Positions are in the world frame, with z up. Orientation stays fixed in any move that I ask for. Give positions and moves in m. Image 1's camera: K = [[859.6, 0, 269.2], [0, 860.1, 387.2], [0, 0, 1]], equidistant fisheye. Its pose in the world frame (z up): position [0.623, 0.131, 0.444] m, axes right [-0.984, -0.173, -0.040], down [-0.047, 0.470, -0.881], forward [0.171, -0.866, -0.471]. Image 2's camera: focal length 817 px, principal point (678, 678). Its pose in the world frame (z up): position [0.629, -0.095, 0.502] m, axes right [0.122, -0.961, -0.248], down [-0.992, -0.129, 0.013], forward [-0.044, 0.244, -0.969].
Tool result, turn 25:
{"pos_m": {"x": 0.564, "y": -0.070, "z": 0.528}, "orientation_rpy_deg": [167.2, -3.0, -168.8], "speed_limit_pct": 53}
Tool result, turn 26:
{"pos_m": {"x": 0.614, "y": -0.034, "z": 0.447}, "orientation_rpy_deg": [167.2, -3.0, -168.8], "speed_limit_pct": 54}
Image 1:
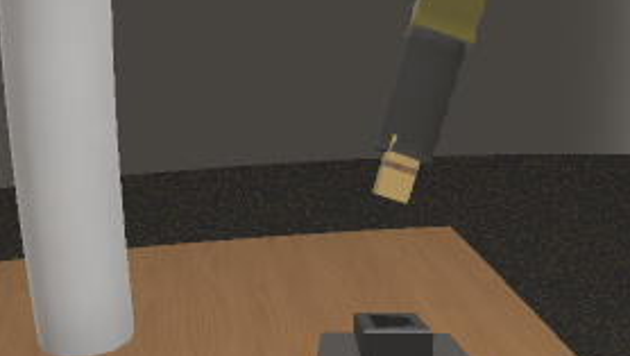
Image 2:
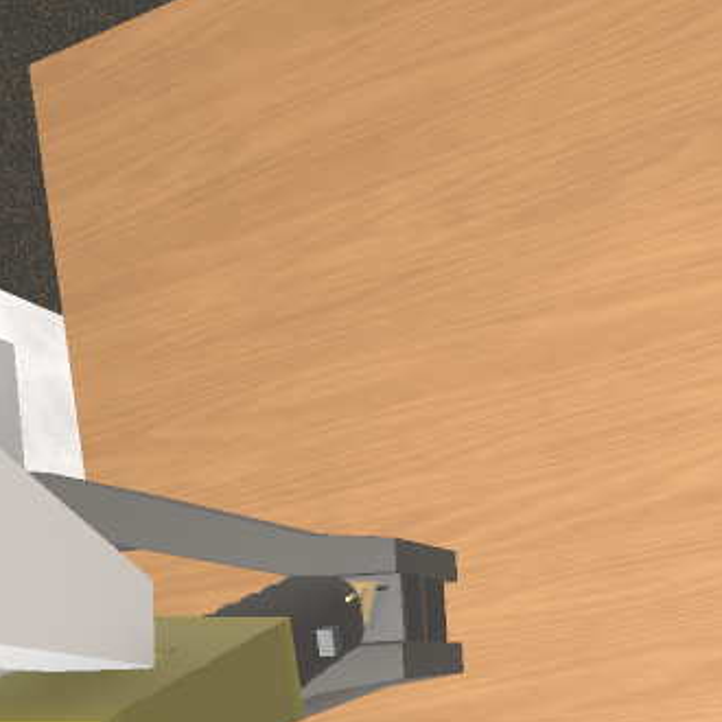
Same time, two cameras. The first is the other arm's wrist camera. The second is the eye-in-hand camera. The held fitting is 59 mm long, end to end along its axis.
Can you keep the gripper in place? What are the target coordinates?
{"x": 0.614, "y": -0.034, "z": 0.447}

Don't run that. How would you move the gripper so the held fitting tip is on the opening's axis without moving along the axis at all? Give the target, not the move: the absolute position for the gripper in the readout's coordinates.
{"x": 0.613, "y": -0.027, "z": 0.449}

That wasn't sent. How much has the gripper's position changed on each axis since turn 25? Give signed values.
{"x": 0.050, "y": 0.036, "z": -0.081}
